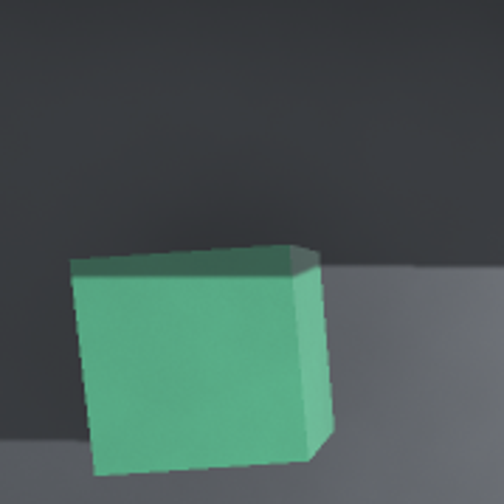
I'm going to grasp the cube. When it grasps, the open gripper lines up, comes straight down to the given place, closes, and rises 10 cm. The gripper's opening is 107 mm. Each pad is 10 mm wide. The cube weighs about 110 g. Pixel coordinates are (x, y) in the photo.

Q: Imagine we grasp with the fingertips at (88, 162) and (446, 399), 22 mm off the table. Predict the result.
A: It slips out as the fingers close.
